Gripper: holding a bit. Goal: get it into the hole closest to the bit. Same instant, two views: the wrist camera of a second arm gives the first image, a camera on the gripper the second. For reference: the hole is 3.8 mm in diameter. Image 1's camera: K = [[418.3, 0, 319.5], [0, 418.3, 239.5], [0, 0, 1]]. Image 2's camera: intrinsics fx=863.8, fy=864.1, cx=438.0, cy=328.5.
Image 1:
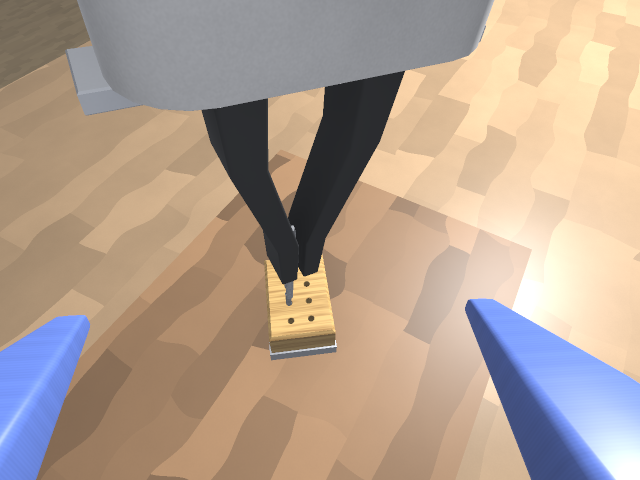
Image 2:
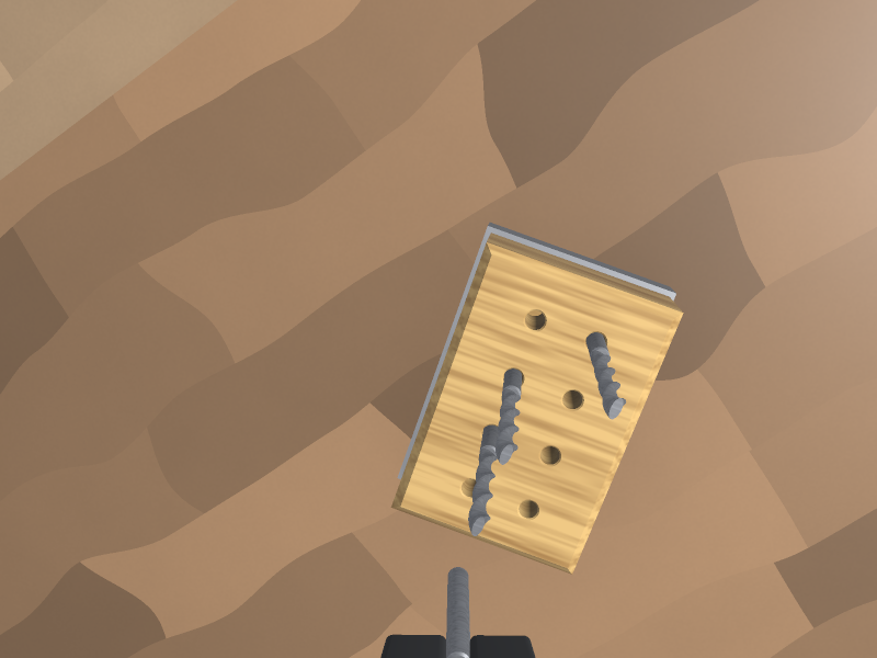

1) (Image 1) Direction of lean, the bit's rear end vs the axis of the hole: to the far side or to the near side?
far side
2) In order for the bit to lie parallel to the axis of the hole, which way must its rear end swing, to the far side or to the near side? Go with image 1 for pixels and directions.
near side
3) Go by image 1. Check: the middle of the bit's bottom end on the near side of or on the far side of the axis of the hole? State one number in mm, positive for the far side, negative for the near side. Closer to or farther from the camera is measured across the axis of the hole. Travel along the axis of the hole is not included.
-2
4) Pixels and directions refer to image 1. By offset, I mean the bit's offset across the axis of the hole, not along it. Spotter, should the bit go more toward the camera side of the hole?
No
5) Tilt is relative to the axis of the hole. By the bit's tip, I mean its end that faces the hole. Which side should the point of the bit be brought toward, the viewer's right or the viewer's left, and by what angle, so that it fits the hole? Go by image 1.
The viewer's right, 5°
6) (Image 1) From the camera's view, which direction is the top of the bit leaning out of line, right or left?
Right
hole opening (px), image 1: (290, 320)
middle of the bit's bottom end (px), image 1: (289, 296)
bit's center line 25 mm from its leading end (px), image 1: (290, 269)
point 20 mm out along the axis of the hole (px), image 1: (288, 304)
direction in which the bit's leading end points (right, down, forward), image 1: [-0.08, 0.64, 0.76]
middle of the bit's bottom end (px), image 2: (458, 575)
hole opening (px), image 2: (470, 488)
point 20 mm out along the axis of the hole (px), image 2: (462, 533)
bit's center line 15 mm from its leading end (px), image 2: (458, 625)
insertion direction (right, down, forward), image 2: [0.11, -0.21, 0.97]
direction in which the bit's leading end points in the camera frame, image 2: [0.02, -0.21, 0.98]
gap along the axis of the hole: 31 mm
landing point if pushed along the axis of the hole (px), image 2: (471, 498)
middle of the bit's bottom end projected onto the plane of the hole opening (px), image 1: (292, 323)
